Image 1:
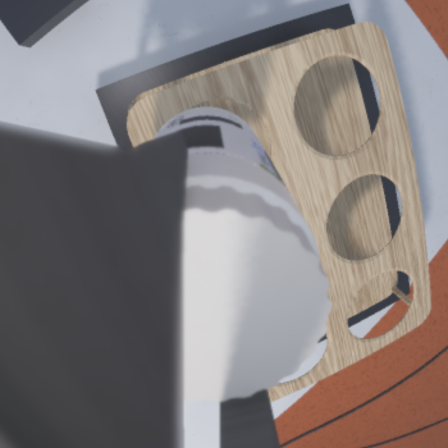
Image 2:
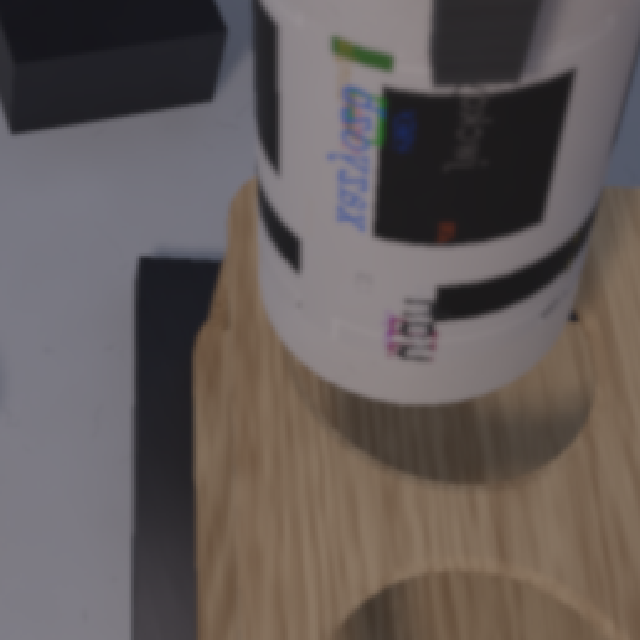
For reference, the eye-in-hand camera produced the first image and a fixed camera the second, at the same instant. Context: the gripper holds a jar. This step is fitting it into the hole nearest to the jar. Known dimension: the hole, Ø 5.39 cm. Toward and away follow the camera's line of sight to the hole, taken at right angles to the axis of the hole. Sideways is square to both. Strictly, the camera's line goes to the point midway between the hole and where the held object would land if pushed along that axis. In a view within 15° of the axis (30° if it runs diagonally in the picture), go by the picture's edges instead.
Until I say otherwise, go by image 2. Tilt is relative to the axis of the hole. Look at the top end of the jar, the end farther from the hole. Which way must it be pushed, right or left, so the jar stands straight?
Right
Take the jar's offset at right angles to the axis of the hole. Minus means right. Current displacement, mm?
9.5 mm
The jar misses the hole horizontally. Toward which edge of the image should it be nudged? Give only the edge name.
right
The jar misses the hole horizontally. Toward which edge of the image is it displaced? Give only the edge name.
left
